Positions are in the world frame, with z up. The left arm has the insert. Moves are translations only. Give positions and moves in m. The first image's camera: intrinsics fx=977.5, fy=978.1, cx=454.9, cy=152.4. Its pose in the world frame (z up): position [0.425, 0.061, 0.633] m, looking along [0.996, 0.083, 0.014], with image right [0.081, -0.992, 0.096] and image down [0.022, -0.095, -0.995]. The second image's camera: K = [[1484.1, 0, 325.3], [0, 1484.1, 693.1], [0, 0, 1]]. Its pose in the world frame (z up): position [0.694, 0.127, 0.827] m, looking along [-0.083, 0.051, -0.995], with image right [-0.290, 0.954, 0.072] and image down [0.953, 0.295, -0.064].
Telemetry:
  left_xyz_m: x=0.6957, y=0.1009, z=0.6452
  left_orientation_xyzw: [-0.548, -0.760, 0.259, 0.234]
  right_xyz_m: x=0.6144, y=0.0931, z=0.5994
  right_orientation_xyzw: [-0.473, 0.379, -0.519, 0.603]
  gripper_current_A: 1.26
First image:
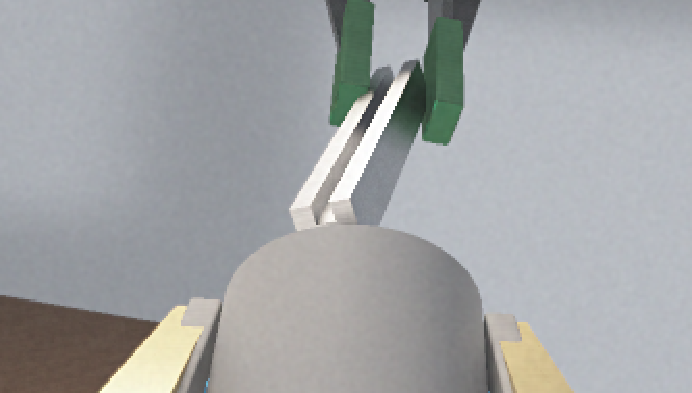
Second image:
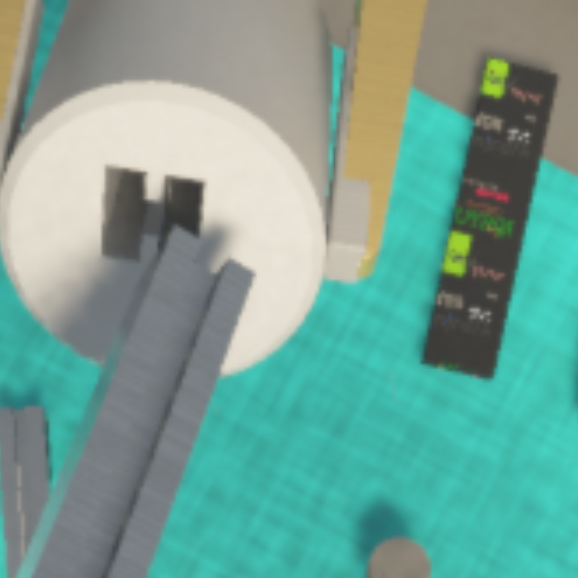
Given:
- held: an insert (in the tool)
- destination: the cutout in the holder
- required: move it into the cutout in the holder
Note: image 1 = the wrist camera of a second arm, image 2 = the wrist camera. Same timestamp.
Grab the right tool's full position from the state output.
x=0.6144, y=0.0931, z=0.5994
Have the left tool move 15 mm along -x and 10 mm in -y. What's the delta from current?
x=-0.0150, y=-0.0100, z=0.0000
